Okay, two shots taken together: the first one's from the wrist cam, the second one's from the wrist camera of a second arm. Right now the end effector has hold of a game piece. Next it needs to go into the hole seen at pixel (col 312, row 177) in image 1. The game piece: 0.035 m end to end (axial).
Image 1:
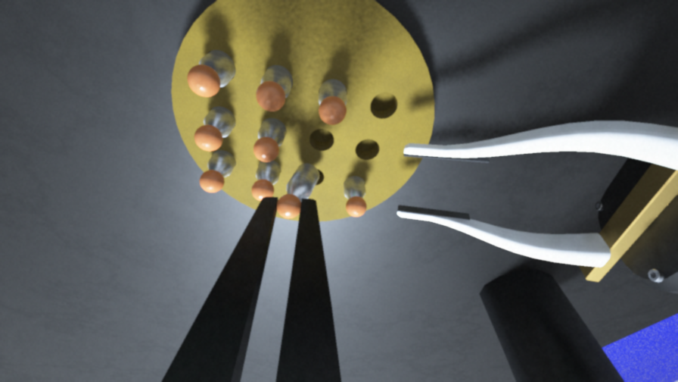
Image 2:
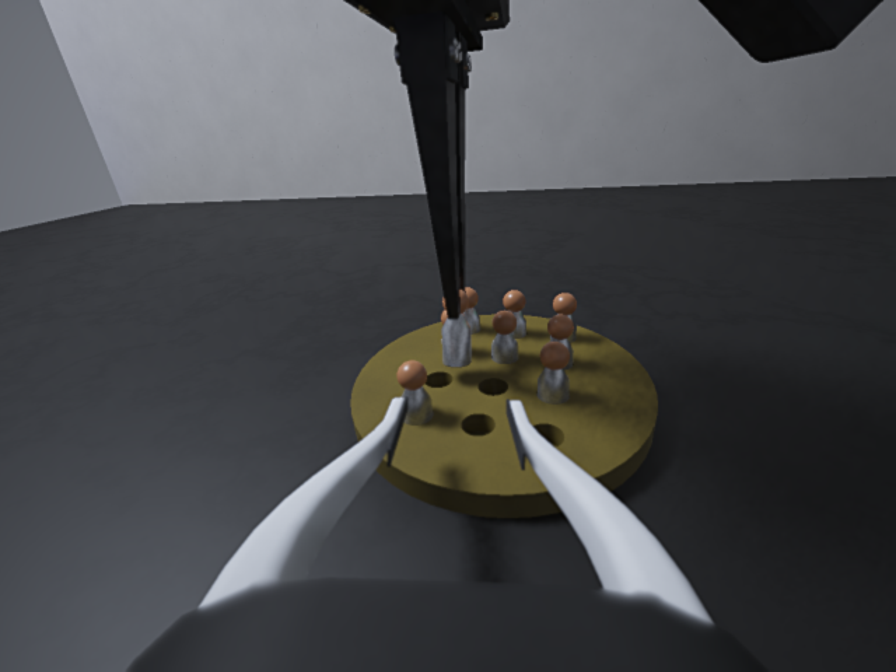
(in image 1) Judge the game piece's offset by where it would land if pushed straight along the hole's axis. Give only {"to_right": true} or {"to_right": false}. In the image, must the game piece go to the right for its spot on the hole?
{"to_right": true}

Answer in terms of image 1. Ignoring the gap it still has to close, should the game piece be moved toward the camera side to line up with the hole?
No

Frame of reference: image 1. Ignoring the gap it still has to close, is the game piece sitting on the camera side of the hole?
Yes

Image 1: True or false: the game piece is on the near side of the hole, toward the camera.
True

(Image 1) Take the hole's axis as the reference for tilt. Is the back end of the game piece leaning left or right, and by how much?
Left, 15°

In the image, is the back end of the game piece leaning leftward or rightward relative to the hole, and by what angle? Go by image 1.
Leftward, 15°

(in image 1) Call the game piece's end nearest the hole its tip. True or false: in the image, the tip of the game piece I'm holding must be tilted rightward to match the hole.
False
